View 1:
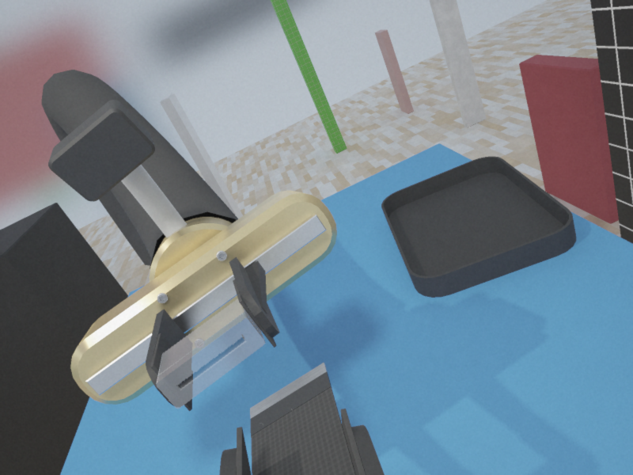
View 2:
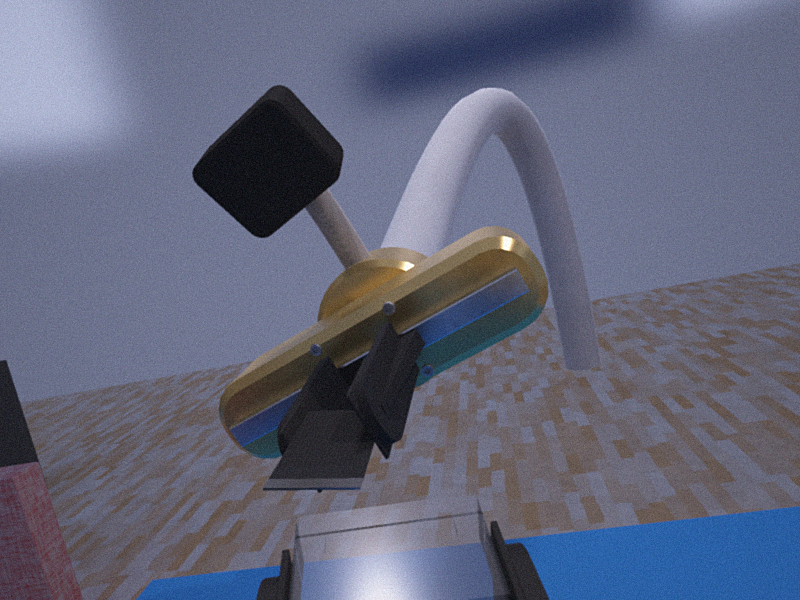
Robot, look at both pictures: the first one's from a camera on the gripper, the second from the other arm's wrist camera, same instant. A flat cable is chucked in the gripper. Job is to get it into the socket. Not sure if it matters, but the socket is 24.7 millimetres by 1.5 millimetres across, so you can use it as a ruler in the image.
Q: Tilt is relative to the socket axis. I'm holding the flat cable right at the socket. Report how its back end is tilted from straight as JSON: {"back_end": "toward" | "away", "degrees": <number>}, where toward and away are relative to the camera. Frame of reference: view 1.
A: {"back_end": "away", "degrees": 11}

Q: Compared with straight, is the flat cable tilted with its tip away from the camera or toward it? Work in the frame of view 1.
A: It's tilted with its tip toward the camera.

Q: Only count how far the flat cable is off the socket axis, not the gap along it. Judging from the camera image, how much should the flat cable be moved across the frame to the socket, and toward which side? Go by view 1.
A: 19.4 mm toward the left

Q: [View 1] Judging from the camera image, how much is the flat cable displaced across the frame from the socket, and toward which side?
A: 19.4 mm toward the right

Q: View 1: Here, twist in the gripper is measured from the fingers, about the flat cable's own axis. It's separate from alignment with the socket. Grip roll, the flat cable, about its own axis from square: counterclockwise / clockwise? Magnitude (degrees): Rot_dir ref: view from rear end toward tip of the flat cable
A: Counterclockwise, 27 degrees

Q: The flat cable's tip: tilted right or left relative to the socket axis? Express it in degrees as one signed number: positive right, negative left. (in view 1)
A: 8

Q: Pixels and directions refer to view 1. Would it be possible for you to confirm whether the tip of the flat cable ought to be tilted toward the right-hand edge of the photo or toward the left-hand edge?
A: It ought to be tilted toward the left-hand edge.
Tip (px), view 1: (287,386)
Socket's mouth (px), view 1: (211,363)
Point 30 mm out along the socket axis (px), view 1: (215,411)
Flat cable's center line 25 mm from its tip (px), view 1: (297,460)
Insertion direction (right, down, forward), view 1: [-0.23, -0.14, 0.96]
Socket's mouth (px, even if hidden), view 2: (389,528)
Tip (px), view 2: (311,488)
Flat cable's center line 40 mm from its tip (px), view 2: (344,415)
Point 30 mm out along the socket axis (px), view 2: (379,440)
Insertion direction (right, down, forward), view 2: [0.09, 0.34, -0.94]
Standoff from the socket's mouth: 26.2 mm
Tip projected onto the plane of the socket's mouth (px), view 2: (304,575)
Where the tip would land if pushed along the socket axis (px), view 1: (272,349)

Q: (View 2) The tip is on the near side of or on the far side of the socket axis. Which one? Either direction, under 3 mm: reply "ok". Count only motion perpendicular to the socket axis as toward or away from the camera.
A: Far side

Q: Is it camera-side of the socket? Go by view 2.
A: No.

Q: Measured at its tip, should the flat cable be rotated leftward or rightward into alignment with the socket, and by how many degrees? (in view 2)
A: Rightward, 12°

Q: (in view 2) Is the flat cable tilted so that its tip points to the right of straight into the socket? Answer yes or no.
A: no

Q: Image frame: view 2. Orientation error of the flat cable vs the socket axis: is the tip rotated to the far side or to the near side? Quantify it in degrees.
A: Near side, 6 degrees

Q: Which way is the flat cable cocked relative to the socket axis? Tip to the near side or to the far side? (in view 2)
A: Near side
